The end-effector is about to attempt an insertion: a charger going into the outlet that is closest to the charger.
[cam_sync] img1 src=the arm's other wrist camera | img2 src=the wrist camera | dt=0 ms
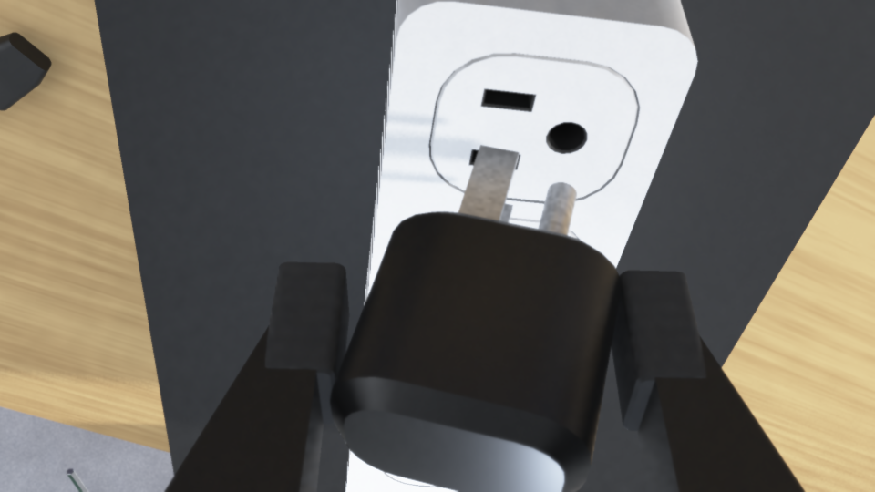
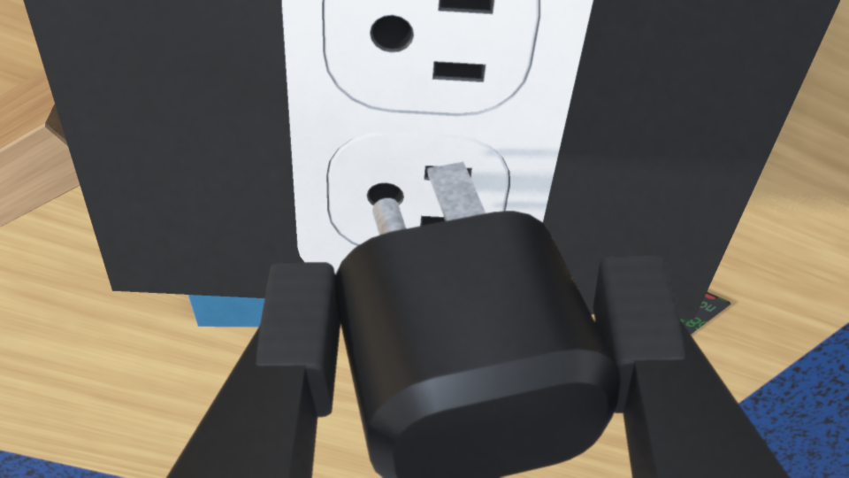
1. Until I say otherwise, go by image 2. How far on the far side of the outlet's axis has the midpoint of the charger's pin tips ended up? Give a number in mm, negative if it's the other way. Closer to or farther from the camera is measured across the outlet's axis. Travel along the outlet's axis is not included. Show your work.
Image 2: tip at (418, 201), outlet at (417, 198)
Image 1: tip at (527, 183), outlet at (531, 134)
Let g be the gap along the axis, d the offset away from image 2's camera, and s the offset to the right in image 2
s ≈ 0.1 mm
In image 2 it looks 0.5 mm out along the axis: 0.7 g + 0.72 d = 0.5
In image 1 it looks 7.9 mm out along the axis: 0.64 g - 0.74 d - 0.18 s = 7.9
Solving: g = 6.2 mm, d = -5.3 mm
Answer: -5.3

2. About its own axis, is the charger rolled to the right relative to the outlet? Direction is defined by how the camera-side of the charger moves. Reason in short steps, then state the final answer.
Across its tip, its midline runs from (372, 209) to (463, 192)
Matched to the outlet, that would run from (371, 205) to (463, 196)
So it's rolled about 6° to the left
Answer: No

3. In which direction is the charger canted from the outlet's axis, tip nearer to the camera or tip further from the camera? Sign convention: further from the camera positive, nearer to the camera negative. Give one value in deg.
+5
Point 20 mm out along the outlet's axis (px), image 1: (539, 220)
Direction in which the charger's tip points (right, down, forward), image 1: [0.26, -0.75, 0.61]
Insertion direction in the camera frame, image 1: [0.01, -0.73, 0.68]
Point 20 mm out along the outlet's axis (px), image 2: (415, 280)
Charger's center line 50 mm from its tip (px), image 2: (499, 432)
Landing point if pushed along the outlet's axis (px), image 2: (418, 176)
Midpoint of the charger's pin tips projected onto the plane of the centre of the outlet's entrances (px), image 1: (525, 158)

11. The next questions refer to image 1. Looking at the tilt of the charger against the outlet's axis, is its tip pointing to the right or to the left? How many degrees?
Right, 14°

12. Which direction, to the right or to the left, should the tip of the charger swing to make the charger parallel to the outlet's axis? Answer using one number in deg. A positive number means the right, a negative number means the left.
-14
